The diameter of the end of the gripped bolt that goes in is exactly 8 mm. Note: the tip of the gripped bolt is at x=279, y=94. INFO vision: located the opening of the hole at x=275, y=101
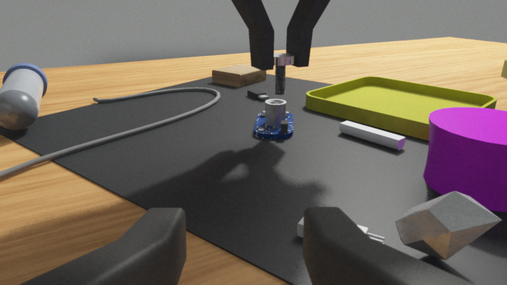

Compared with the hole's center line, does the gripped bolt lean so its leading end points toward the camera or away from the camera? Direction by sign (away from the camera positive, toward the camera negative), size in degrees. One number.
0
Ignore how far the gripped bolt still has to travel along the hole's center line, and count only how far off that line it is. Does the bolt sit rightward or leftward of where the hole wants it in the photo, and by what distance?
Rightward, 2.7 mm
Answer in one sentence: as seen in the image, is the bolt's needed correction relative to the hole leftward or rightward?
Its needed correction is leftward.
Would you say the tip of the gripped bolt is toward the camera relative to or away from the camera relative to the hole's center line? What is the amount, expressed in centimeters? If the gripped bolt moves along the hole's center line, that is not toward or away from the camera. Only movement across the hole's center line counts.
Hard to tell from this view: probably between 0.80 cm toward and 0.40 cm away. A closer look or another angle would help.
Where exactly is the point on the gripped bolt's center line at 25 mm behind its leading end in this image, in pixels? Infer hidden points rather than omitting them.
x=280, y=58
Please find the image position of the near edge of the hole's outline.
x=275, y=103
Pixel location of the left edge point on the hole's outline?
x=269, y=101
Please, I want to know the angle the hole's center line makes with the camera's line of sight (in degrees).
75°
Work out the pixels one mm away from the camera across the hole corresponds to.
0.4
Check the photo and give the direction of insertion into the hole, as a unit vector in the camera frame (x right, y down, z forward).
[0.00, 0.93, 0.37]
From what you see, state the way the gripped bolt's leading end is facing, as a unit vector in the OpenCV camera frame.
[0.00, 0.93, 0.37]
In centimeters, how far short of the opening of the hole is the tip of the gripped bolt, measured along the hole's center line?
0.72 cm
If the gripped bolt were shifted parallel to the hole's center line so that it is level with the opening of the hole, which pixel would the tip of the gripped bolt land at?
x=279, y=104
